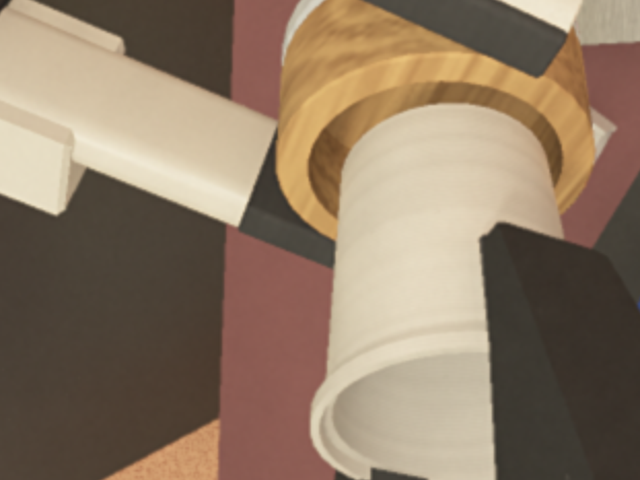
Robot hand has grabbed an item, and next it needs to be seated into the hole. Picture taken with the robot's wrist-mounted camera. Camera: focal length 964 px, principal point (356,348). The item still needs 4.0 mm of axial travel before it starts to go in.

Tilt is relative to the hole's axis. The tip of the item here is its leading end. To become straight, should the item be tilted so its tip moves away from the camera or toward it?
It should be tilted so its tip moves toward the camera.

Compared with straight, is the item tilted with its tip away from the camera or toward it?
It's tilted with its tip away from the camera.

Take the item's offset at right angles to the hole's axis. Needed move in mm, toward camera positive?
-3 mm

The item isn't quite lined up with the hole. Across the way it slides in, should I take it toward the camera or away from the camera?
away

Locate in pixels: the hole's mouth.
(434,172)

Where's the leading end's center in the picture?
(443,182)

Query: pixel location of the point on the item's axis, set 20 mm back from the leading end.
(451,296)

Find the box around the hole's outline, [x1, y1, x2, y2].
[308, 81, 562, 245]

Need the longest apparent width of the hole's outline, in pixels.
255

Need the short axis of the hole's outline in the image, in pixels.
164

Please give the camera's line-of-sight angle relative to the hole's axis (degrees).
50.9

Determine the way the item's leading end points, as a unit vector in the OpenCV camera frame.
[0.00, -0.83, 0.56]

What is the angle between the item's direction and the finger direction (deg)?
0.0

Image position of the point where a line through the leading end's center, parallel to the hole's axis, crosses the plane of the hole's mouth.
(442,160)

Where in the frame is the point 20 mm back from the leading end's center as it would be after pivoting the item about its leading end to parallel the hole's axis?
(449,303)
